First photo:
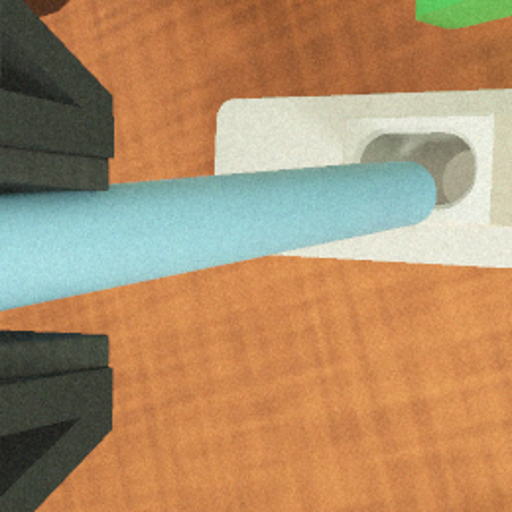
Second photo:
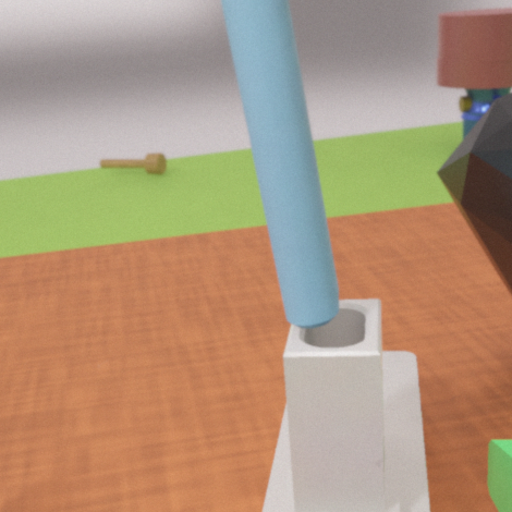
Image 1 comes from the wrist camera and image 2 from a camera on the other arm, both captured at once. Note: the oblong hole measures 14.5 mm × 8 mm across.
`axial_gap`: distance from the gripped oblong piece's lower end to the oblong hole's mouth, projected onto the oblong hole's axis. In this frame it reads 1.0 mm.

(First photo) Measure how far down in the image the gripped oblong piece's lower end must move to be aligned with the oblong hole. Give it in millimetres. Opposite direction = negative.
-3

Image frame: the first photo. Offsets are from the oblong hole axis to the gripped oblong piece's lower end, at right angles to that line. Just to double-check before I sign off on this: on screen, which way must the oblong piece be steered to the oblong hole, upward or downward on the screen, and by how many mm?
Upward, 3 mm

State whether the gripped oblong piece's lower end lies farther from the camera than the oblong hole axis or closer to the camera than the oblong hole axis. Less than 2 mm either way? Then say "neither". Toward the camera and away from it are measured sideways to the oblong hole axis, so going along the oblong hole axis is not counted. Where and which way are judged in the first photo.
farther

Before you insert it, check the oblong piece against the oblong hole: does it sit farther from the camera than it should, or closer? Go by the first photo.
Farther

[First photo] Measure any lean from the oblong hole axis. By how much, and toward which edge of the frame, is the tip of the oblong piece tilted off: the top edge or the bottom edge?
6.0° toward the top edge

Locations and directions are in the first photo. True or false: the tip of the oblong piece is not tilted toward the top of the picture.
False

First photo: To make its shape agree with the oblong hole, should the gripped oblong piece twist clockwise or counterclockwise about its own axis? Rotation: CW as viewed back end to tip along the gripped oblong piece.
clockwise

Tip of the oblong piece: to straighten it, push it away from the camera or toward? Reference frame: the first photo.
Toward

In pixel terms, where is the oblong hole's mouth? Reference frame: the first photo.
[412, 168]

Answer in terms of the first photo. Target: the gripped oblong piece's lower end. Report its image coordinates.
[383, 194]

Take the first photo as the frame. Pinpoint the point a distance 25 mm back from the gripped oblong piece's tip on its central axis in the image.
[268, 210]

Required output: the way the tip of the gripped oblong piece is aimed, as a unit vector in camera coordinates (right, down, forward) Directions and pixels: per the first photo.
[0.50, -0.11, 0.86]

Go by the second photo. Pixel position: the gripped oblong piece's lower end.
[314, 309]

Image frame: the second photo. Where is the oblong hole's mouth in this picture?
[335, 323]

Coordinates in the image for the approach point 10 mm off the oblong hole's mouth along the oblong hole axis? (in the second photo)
[331, 252]

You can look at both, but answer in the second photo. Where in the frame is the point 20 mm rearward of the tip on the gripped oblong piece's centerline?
[287, 168]

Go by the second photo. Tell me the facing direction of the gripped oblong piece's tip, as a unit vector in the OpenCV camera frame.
[0.19, 0.89, 0.42]

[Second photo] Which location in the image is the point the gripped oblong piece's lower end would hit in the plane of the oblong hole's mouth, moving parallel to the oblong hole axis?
[314, 315]

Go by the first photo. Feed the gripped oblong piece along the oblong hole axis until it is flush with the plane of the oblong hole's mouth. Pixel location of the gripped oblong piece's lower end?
[387, 194]

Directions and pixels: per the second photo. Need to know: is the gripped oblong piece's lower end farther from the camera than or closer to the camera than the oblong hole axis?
farther

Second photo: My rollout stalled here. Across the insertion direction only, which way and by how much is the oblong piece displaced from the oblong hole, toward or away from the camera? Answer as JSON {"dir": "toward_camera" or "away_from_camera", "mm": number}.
{"dir": "away_from_camera", "mm": 3}

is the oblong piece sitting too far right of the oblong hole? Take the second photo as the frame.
no

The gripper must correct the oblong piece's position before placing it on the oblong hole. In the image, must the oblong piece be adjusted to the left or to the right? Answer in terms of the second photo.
To the right
